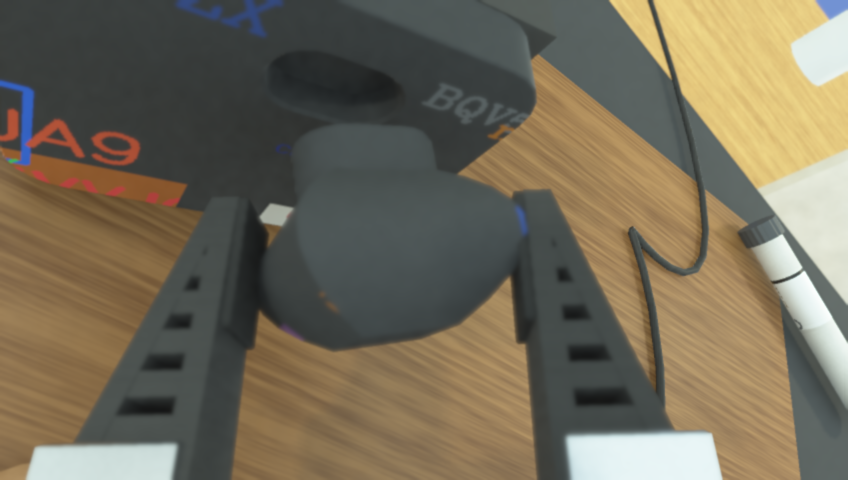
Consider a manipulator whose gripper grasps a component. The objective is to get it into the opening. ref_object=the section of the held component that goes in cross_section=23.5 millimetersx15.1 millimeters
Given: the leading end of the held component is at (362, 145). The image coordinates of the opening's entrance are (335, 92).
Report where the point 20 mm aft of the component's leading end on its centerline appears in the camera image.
(382, 262)
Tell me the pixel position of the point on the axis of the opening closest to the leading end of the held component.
(336, 148)
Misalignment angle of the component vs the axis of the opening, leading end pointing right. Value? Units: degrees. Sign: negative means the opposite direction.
-7
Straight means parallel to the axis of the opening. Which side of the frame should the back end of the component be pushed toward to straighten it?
Left
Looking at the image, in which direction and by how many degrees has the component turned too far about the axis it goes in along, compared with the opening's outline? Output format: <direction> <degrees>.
counterclockwise 8
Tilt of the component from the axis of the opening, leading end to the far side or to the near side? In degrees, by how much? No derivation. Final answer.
Near side, 8 degrees
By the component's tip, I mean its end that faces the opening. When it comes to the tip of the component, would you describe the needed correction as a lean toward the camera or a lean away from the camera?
Away
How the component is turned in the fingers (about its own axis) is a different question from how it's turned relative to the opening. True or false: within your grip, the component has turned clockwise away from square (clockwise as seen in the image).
True
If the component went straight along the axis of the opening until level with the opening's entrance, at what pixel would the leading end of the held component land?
(360, 89)
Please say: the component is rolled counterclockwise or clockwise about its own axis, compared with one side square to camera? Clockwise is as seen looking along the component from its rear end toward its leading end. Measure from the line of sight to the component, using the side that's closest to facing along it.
Clockwise
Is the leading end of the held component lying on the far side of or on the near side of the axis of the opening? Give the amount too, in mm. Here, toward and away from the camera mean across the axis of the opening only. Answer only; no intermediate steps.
Near side, 1.0 mm
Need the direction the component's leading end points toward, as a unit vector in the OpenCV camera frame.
[-0.18, -0.95, 0.25]
